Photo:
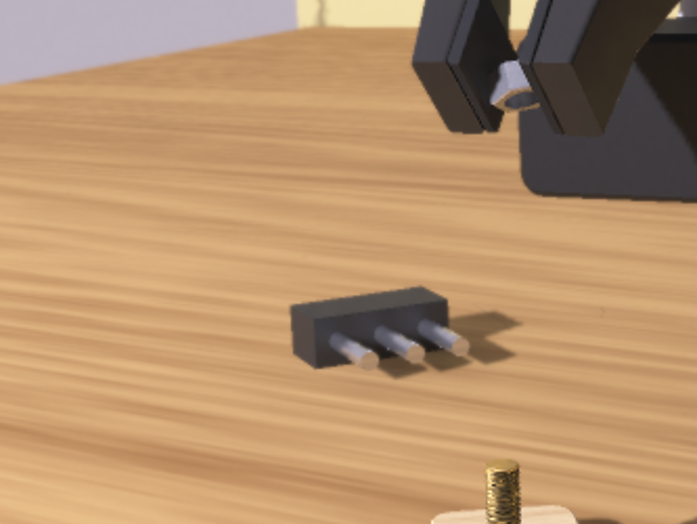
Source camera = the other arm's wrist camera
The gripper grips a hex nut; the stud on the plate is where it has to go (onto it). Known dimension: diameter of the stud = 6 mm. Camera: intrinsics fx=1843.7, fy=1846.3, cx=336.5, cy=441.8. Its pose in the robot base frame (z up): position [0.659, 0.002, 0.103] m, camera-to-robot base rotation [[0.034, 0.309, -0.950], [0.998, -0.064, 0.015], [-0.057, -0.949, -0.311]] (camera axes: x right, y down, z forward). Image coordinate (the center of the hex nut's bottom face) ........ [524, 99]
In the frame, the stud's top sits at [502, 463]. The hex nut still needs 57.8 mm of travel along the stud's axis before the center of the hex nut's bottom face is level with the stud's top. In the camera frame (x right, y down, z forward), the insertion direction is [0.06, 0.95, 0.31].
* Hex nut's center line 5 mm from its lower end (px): [518, 72]
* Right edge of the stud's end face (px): [519, 463]
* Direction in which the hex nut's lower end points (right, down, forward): [0.18, 0.96, -0.22]
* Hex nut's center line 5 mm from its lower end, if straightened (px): [523, 69]

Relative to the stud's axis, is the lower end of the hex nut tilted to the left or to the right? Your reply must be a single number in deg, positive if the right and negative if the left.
+10

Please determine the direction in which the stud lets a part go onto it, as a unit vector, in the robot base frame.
[0.00, 0.00, -1.00]

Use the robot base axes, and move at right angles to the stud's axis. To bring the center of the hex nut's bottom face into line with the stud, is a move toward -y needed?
Yes

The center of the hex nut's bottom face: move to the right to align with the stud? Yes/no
No

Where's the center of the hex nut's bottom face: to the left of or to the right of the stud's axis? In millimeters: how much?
5 mm right

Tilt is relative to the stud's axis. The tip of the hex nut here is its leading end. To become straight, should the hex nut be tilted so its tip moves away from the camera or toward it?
It should be tilted so its tip moves away from the camera.

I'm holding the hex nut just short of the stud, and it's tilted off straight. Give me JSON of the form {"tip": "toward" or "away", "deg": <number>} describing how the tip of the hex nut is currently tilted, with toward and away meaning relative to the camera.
{"tip": "toward", "deg": 30}

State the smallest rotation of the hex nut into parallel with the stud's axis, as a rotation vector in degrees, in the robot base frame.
[-7, 31, 0]

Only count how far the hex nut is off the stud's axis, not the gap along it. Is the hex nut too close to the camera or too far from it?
Too far

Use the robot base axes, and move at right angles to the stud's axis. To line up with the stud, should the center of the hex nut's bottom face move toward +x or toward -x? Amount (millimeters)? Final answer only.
17 mm +x
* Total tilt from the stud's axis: 31 degrees
